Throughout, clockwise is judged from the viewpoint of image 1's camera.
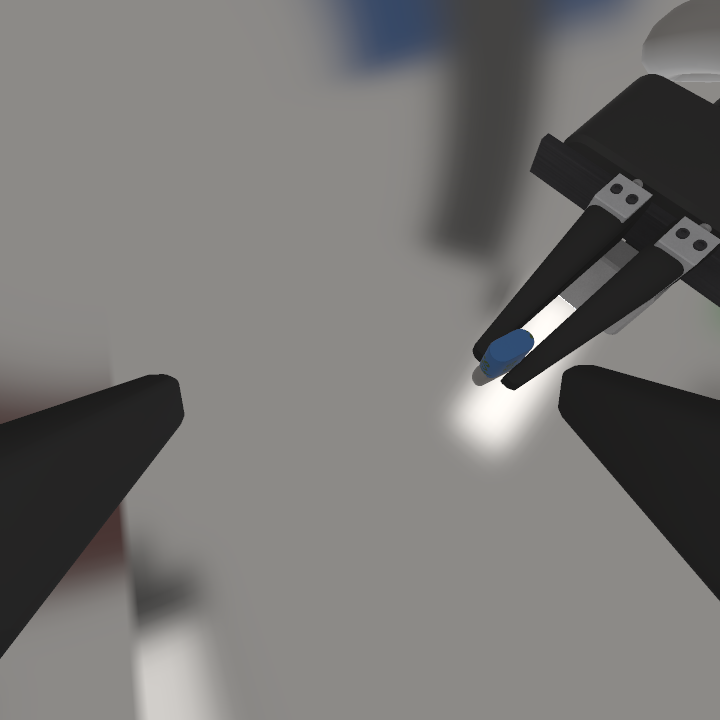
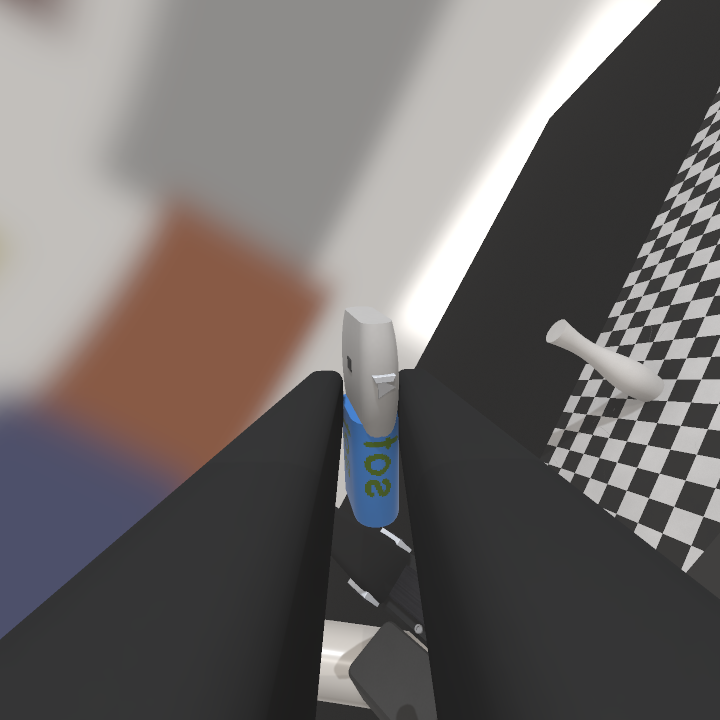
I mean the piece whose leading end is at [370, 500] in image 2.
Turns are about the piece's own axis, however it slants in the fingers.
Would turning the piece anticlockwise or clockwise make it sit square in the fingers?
Anticlockwise
